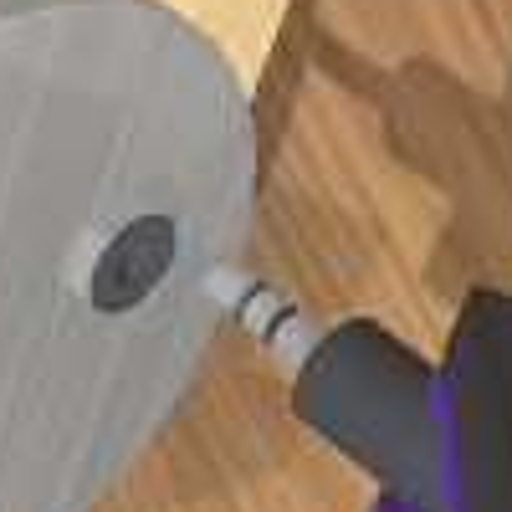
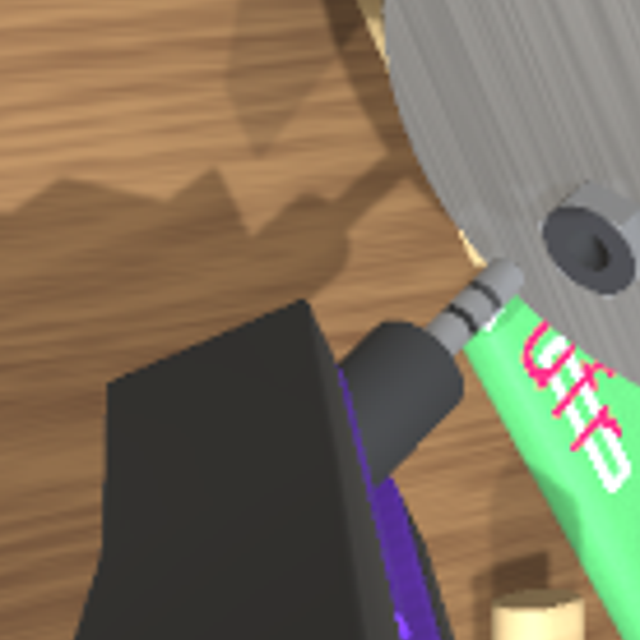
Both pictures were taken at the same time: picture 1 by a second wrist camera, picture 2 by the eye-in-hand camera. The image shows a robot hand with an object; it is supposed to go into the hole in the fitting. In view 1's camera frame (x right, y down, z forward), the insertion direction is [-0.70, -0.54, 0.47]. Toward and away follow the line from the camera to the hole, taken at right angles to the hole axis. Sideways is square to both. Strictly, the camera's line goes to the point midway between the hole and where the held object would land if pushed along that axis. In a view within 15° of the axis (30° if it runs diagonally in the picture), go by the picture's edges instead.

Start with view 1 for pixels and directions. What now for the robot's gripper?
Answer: Move the object 3.2 mm down in the image and 5.5 mm closer to the camera. Then slide it straight in.
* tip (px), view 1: (214, 273)
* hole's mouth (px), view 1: (133, 263)
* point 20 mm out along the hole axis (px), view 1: (315, 402)
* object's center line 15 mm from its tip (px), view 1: (345, 376)
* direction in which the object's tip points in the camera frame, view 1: [-0.67, -0.55, 0.50]
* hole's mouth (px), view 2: (588, 250)
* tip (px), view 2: (510, 270)
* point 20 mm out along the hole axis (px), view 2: (446, 389)
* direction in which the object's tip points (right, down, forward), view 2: [0.66, -0.60, 0.44]
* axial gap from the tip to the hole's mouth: 3.1 mm
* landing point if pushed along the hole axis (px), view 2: (531, 249)
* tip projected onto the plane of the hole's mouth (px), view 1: (187, 253)
